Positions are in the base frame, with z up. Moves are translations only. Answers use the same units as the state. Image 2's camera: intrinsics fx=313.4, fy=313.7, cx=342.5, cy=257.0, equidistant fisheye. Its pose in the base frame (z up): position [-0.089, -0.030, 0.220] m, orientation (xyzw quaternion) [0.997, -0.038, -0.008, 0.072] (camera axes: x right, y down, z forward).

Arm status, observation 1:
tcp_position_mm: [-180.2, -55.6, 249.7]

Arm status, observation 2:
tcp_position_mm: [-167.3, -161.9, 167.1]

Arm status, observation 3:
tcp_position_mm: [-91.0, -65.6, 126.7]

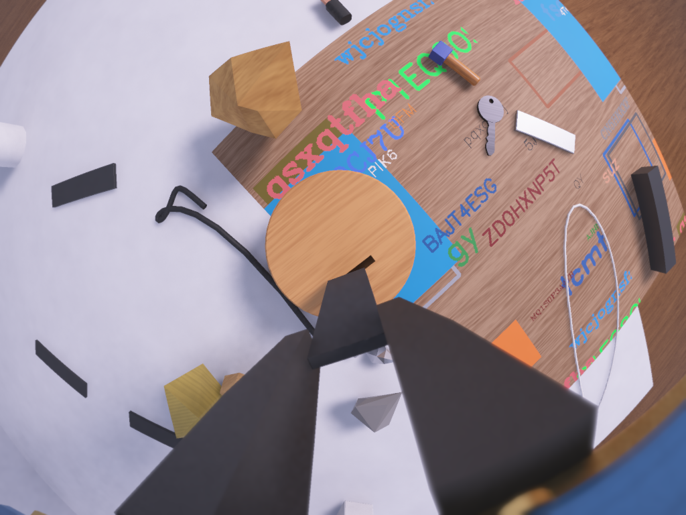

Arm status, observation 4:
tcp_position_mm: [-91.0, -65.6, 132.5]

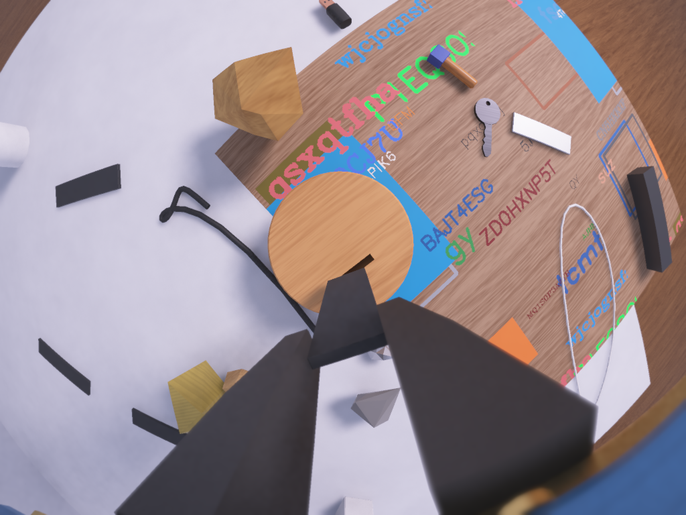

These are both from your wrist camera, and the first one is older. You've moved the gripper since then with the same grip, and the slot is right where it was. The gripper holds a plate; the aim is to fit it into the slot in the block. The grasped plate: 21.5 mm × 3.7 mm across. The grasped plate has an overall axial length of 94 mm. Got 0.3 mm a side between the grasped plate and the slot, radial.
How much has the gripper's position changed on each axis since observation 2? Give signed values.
[76.3, 96.3, -34.6]
